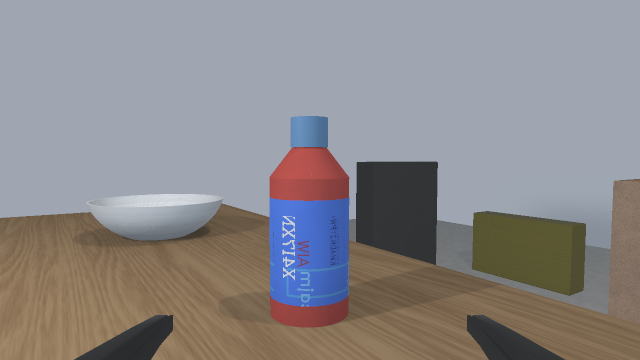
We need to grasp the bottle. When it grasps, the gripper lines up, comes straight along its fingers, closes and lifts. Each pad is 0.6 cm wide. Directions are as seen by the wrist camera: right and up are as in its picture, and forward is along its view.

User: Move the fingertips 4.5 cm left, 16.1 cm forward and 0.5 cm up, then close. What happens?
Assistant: A finger hits the bottle on the way in.
